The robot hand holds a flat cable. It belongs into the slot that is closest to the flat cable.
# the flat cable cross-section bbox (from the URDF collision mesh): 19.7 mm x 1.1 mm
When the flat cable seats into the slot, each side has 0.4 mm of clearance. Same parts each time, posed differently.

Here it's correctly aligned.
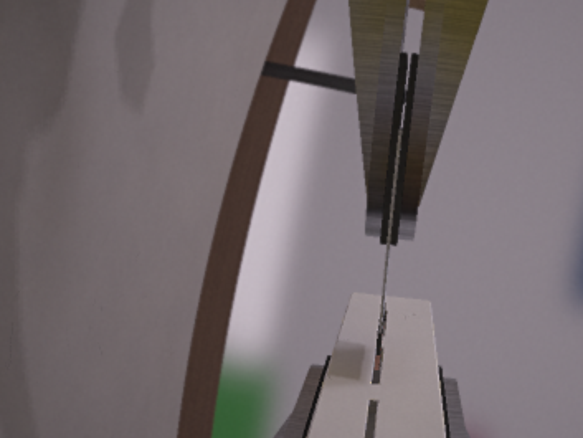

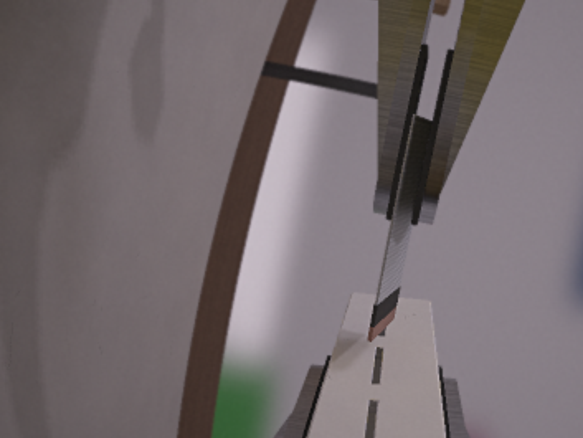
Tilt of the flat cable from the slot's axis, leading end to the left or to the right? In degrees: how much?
5° left
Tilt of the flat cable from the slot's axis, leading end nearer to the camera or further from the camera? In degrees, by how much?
2° nearer
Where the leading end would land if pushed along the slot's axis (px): [379, 352]

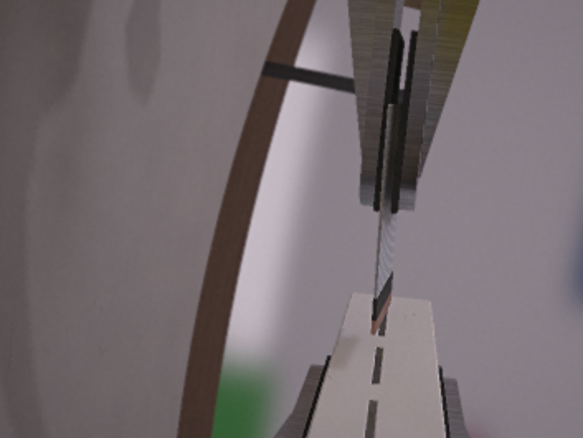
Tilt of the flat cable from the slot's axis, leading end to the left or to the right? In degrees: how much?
1° right
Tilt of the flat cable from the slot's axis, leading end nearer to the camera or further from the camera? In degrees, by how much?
4° further
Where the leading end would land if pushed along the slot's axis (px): [378, 349]
